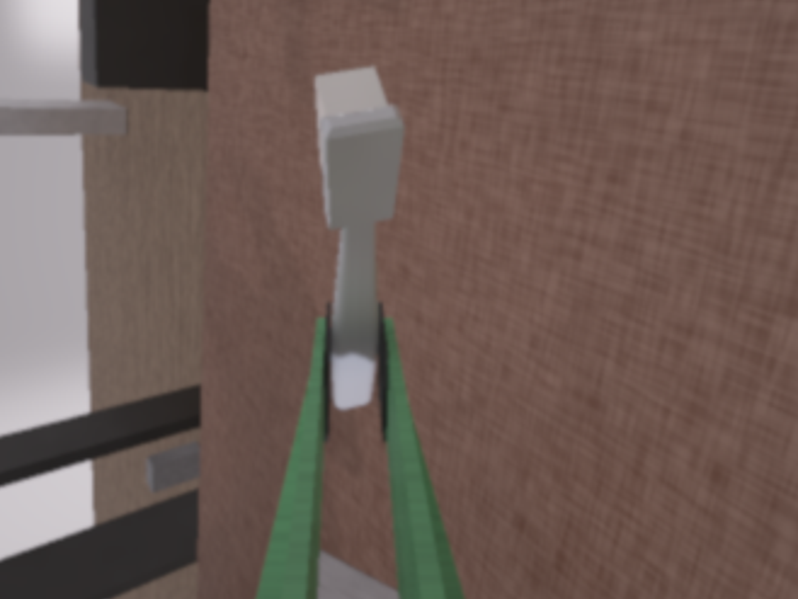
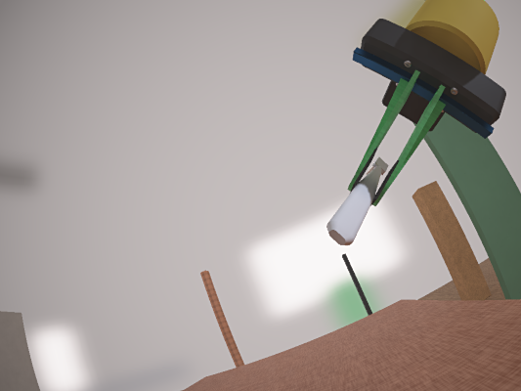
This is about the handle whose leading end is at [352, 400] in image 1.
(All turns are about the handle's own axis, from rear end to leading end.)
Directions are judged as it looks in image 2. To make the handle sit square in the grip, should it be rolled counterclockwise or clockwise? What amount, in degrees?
counterclockwise, 12.5 degrees
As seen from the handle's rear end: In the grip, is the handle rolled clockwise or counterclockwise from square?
counterclockwise
